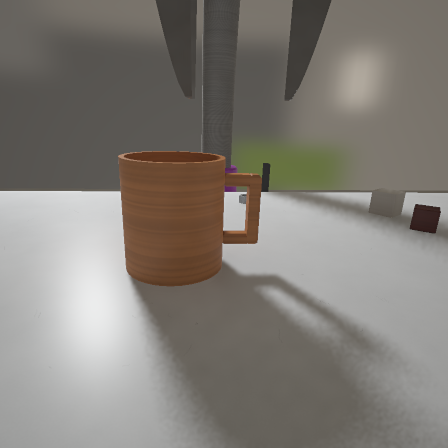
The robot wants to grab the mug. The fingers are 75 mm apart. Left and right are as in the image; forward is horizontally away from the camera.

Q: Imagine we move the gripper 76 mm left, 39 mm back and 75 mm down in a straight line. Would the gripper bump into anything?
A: Yes
